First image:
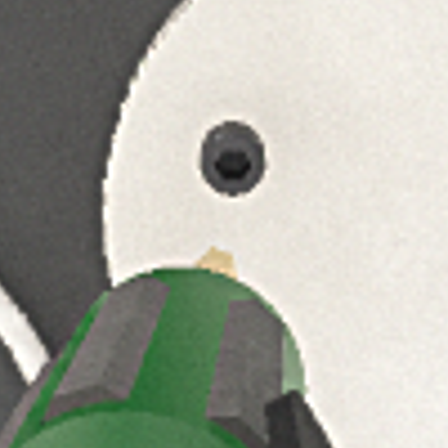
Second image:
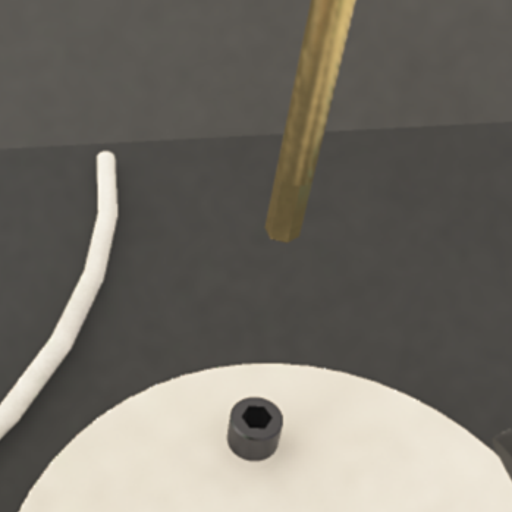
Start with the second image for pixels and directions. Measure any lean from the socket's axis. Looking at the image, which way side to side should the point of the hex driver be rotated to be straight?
Right

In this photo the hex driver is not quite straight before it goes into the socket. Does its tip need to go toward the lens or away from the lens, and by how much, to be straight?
Away from the lens, 7°

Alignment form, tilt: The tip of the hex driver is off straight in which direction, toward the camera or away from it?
The tip is off straight by 7° toward the camera.

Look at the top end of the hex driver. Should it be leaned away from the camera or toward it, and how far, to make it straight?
Toward the camera, 7 degrees

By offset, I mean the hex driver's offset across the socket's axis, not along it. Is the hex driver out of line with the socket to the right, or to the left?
left

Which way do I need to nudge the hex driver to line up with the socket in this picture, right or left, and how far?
Right, 1.5 mm

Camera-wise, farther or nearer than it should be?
Farther

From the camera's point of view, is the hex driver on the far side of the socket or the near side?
The far side

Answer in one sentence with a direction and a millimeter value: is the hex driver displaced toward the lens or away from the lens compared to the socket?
It is displaced 2.0 mm away from the lens.

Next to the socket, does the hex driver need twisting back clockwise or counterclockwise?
counterclockwise
